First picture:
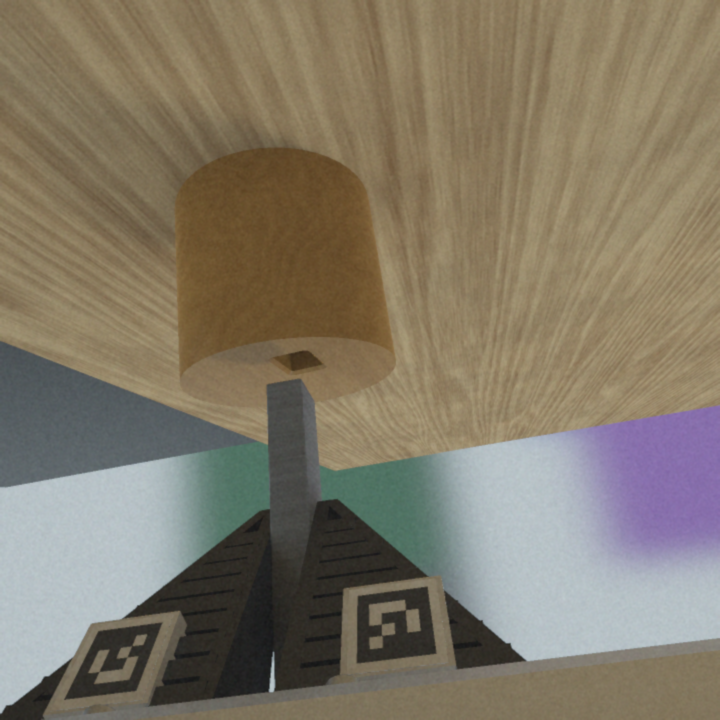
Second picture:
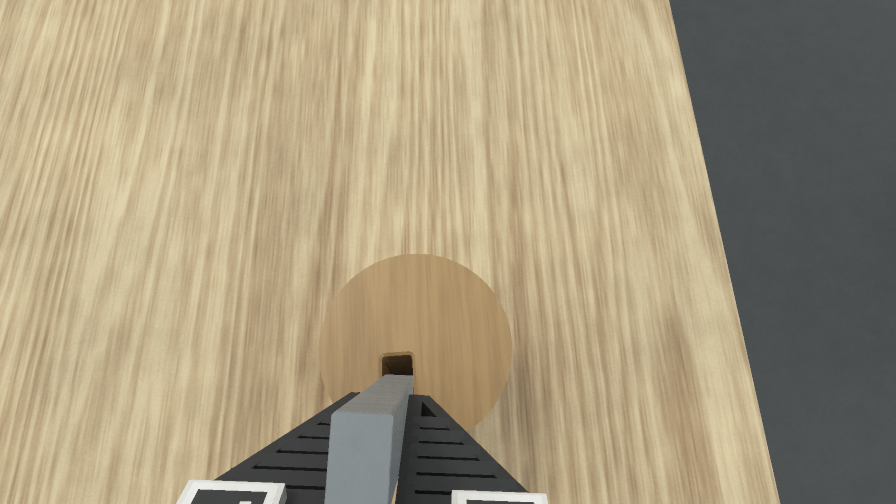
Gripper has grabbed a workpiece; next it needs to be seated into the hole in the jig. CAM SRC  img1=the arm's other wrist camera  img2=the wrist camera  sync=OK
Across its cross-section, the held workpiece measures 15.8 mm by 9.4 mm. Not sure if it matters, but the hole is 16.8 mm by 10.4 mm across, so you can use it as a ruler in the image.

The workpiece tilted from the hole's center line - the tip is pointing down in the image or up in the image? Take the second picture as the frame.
Up

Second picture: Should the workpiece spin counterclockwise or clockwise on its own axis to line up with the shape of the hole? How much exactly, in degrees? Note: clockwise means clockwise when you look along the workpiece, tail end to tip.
6.6° counterclockwise

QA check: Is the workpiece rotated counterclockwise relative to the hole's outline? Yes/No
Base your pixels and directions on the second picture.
No

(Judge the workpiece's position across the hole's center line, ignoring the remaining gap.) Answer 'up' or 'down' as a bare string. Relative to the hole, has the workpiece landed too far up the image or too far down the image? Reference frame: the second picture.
down

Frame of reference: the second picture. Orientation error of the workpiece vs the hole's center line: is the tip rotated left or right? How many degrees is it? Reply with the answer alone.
0.3° right

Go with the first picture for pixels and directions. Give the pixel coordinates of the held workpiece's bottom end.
[291, 393]

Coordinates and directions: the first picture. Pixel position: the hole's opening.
[298, 363]

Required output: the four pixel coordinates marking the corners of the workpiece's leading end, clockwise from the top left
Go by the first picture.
[265, 383], [300, 377], [315, 401], [283, 407]

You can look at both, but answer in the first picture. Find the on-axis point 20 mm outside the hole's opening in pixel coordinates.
[305, 430]

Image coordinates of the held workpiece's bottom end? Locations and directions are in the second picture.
[397, 400]

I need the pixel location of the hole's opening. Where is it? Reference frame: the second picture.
[397, 380]

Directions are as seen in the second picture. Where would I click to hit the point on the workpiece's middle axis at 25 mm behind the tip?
[391, 411]

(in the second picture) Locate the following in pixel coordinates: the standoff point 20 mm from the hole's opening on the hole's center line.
[393, 373]

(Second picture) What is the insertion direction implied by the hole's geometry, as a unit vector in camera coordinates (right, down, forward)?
[-0.03, 0.34, 0.94]

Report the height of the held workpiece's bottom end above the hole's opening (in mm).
10.7

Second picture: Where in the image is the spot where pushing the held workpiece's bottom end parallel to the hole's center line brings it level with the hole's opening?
[399, 402]

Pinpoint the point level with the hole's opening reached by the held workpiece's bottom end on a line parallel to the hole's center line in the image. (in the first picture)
[287, 356]
